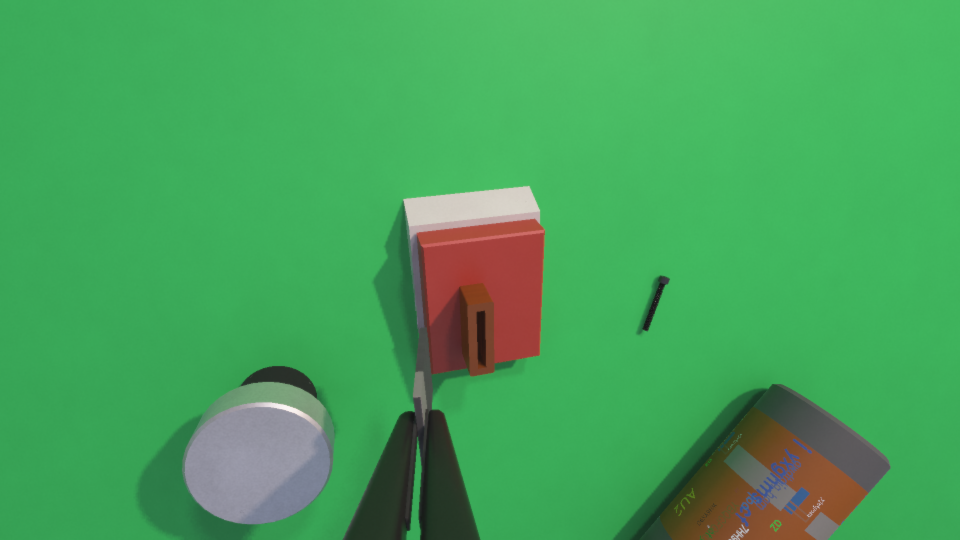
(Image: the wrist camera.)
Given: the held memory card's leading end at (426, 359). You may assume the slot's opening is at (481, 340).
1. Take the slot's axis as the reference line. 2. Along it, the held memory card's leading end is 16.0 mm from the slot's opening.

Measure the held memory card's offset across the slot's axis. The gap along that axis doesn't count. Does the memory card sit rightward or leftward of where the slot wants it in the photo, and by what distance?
Leftward, 19.5 mm
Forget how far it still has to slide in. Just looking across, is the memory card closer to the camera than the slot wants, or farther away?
closer
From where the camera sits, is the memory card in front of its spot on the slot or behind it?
in front
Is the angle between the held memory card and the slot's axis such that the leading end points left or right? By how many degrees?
11° right
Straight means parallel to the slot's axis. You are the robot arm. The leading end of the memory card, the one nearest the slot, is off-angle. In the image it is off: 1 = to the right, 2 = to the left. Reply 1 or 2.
1
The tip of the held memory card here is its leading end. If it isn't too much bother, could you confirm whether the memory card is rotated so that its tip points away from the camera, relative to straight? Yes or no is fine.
Yes
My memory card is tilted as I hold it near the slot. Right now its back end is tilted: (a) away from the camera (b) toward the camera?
b
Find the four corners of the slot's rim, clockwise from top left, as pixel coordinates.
(476, 311), (485, 310), (486, 367), (478, 368)
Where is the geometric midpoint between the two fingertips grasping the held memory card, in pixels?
(422, 415)
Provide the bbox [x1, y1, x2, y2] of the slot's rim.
[476, 310, 486, 368]
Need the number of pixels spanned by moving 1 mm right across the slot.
2.8
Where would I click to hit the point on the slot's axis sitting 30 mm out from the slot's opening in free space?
(505, 395)
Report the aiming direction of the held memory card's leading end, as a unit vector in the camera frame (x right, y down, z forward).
[-0.05, -0.43, 0.90]
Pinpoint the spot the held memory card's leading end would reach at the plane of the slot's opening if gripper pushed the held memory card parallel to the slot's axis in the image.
(419, 331)
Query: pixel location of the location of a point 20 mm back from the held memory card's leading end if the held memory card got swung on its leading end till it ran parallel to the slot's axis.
(437, 401)
